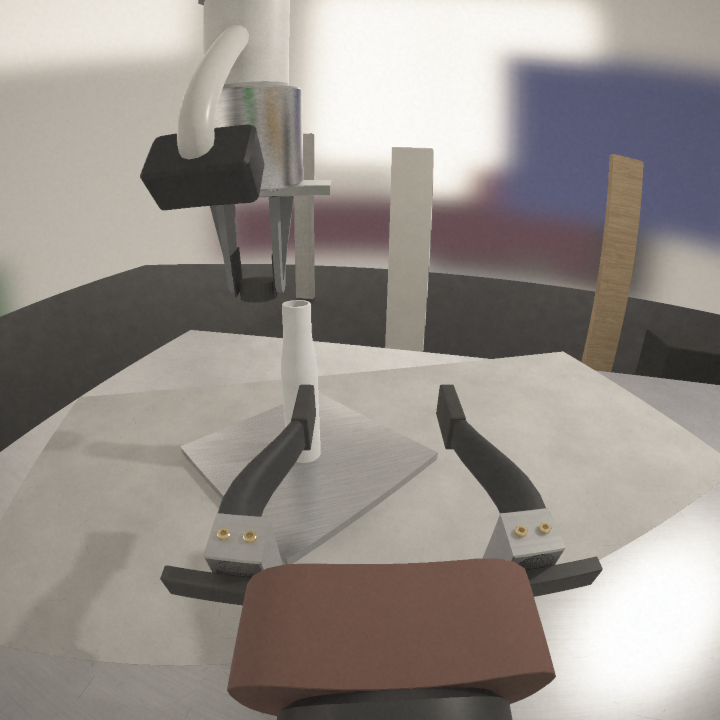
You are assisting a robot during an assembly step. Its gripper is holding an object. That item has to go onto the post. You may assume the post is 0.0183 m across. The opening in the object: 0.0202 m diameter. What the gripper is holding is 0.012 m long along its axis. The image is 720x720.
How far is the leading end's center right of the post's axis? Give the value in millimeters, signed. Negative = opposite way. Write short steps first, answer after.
Leading end at [259, 297], post at [296, 303]
Gap along the axis ≈ 3.1 mm
Pushed straight on, it lands at [259, 302]
Its miss has a component of 36.6 px left
Scale that way ≈ 1.56 px/mm
Offset = 36.6 / 1.56 = 23.5 mm
Final answer: -23.5

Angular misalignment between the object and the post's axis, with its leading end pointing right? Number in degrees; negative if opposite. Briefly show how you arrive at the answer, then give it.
Leading end at [259, 297]
10 mm back along its center line: [258, 282]
If it were straight, that would be at [258, 282]
The difference has a component of 0.1 px right
At about 1.56 px/mm, that's 0.1 / 1.56 = 0.1 mm
Its tail end leans asin(0.1 / 10) = 1° that way, so its leading end points left
Final answer: -1

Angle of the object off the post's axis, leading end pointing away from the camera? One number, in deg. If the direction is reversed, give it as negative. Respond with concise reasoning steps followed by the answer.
If it were straight, the object would be seen about 76° from end-on
It's seen about 76° from end-on
Its tail end leans 76 - 76 = 0°
Final answer: 0

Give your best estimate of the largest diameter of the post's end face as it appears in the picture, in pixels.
29 px

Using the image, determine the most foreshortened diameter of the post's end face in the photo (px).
7 px

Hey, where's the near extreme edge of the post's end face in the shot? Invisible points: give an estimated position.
[297, 307]

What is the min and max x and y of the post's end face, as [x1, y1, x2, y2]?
[281, 300, 310, 307]

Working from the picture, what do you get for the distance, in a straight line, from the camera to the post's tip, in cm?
24.7 cm

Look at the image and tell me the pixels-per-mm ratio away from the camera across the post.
0.4

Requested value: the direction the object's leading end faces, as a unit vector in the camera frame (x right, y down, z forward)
[-0.02, 0.92, 0.40]

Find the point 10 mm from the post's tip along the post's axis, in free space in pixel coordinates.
[295, 288]

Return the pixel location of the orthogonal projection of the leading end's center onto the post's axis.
[296, 298]
